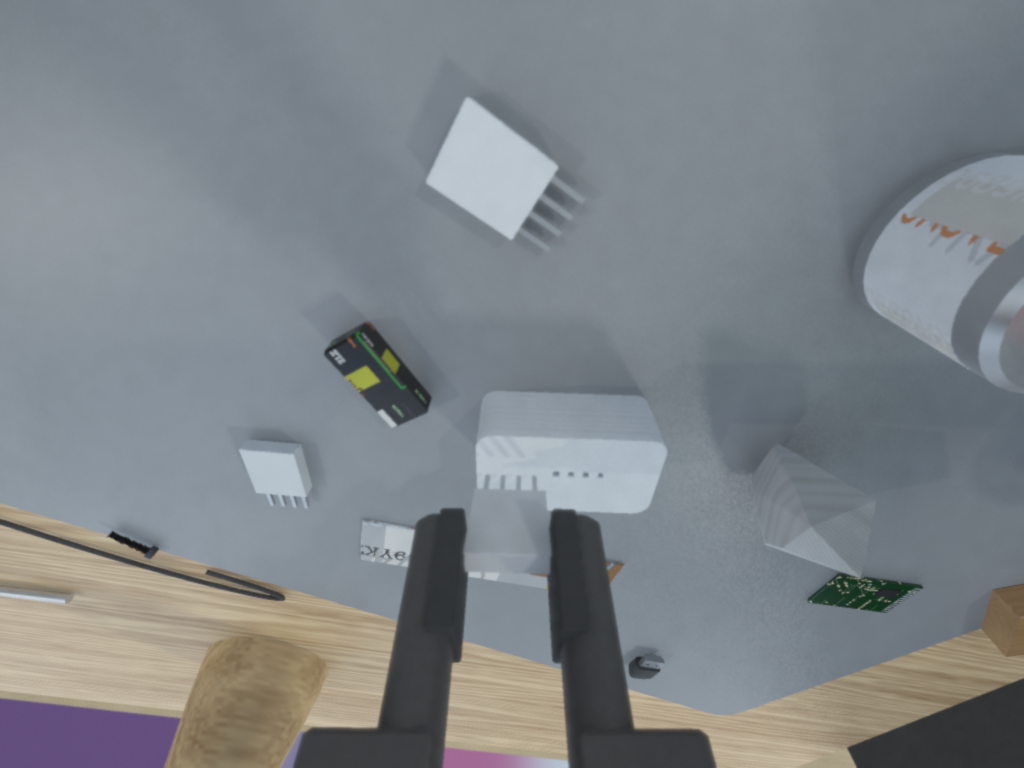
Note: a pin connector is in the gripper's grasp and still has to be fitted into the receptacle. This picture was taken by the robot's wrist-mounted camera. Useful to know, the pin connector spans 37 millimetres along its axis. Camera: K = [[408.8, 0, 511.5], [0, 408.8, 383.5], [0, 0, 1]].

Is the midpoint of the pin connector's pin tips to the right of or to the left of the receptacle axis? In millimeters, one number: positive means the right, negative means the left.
-22.6

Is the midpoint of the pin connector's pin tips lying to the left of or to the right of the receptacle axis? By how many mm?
22.6 mm left

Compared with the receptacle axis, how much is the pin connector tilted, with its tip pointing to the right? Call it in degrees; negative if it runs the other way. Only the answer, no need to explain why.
-1

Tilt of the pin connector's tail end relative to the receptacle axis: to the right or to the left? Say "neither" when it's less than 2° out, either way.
neither

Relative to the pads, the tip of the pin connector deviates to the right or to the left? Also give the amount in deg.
1° right

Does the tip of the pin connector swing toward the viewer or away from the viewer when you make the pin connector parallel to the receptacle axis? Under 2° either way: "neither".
toward

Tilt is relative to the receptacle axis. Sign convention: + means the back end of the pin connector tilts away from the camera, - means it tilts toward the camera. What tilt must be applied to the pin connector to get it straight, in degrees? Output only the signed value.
+14

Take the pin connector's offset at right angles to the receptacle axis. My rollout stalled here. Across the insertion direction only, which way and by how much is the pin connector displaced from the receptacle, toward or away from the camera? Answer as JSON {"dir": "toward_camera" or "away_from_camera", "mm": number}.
{"dir": "toward_camera", "mm": 5.1}

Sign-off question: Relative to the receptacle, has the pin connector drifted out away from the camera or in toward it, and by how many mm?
In toward the camera, 5.1 mm
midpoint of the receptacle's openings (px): (578, 475)
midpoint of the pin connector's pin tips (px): (510, 477)
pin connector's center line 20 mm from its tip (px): (509, 517)
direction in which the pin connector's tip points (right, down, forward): [0.02, -0.36, 0.93]
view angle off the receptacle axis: 48°
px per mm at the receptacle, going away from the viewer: 2.0
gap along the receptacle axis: 4.3 mm
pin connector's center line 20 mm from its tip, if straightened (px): (509, 529)
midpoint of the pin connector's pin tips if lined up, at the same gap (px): (580, 484)
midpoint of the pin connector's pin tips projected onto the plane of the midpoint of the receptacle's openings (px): (511, 467)
